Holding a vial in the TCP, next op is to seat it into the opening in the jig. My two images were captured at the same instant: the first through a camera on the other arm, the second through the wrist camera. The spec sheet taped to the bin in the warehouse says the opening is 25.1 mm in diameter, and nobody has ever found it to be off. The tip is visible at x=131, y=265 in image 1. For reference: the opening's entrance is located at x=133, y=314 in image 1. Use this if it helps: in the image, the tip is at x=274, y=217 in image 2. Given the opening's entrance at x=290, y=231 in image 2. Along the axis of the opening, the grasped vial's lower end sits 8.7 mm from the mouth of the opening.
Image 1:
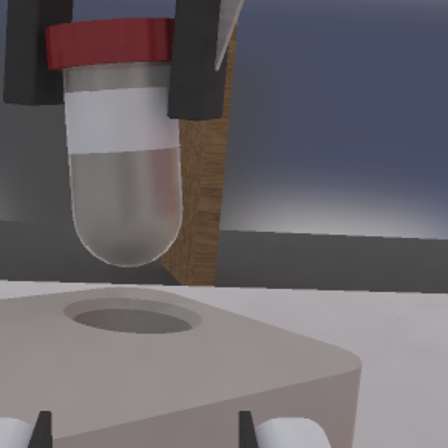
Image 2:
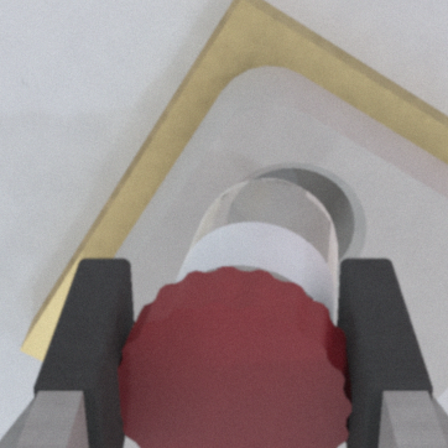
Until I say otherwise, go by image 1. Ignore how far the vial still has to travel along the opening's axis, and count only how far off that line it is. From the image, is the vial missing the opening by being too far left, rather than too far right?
Yes
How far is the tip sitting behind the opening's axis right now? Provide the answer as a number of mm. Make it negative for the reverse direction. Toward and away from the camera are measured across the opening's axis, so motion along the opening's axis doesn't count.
8.5
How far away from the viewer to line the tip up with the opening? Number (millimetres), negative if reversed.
-8.5
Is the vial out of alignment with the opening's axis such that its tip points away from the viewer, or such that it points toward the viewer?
toward
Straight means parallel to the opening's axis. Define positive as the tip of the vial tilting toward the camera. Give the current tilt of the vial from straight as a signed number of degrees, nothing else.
2.8
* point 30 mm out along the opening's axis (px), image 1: x=143, y=171
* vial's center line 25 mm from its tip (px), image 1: x=123, y=148
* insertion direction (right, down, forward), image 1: [-0.08, 0.98, 0.19]
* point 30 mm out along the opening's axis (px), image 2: x=301, y=322
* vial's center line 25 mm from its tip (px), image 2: x=256, y=292
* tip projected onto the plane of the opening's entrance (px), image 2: x=272, y=195
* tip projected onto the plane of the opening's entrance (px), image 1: x=128, y=304
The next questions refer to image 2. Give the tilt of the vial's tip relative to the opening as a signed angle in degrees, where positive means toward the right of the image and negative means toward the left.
+8.1°
